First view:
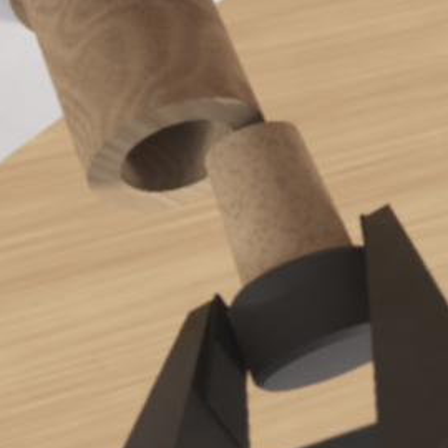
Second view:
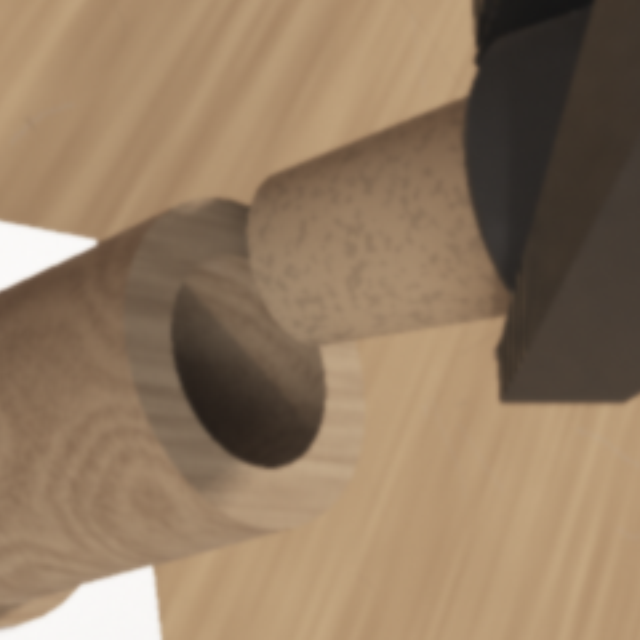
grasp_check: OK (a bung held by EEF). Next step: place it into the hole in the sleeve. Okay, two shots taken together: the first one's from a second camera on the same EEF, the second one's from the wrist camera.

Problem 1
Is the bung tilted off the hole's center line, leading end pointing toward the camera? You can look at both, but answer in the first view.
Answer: Yes
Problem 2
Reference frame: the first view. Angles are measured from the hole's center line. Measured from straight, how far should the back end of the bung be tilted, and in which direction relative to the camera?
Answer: 7°, toward the camera
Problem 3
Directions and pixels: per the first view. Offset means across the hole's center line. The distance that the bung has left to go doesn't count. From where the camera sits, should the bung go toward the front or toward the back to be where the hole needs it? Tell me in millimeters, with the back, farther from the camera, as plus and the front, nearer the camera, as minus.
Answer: -1.6 mm
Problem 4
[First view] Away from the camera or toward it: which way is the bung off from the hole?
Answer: away
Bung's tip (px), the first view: (251, 147)
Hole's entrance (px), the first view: (179, 157)
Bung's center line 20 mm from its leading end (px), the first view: (298, 268)
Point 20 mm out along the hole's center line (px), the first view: (225, 273)
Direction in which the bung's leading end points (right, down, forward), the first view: [-0.36, -0.90, 0.25]
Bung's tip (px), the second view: (302, 258)
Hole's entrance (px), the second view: (251, 360)
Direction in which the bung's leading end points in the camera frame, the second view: [-0.74, 0.16, 0.65]
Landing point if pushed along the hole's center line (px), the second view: (285, 265)
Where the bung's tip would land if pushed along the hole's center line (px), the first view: (247, 136)
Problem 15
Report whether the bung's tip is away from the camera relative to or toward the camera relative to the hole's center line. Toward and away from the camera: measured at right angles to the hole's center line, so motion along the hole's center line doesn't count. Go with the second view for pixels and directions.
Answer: Away
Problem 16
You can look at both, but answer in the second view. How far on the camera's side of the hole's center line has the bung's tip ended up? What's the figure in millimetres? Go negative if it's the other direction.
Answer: -8.4
